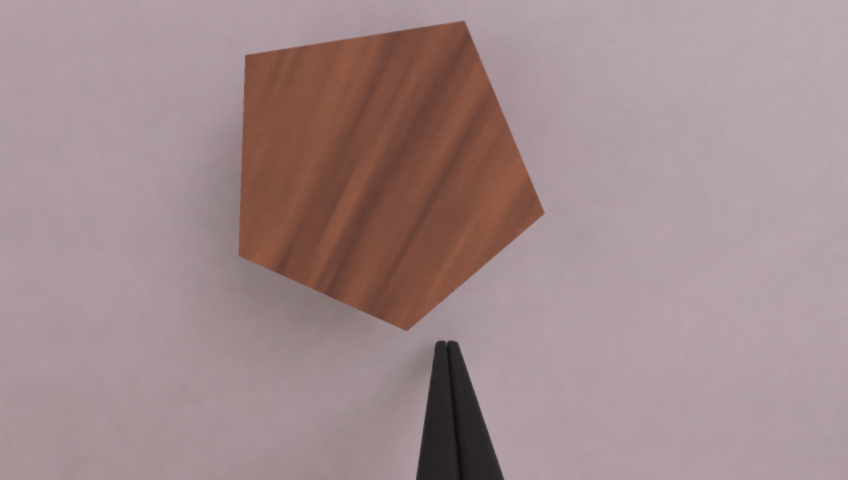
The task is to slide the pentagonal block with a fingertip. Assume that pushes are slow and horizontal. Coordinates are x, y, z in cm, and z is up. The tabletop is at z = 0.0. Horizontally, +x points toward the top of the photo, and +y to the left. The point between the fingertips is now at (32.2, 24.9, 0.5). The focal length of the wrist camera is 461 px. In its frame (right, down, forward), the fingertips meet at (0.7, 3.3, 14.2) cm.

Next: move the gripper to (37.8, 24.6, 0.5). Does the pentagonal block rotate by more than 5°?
Yes.
